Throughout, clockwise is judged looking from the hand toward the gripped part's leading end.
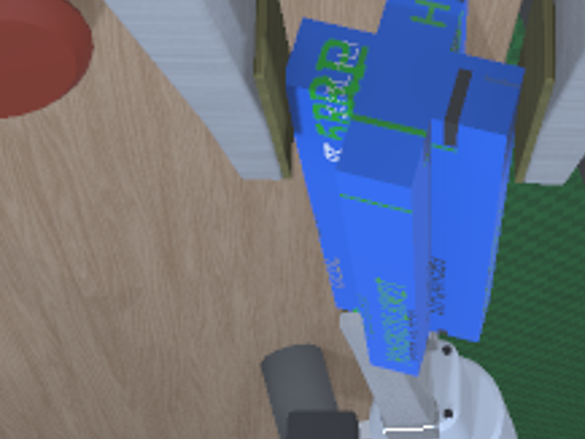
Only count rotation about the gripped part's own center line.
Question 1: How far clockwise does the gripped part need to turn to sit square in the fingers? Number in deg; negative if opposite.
-14.2
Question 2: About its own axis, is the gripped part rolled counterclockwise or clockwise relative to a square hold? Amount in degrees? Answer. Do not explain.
clockwise, 14.2°
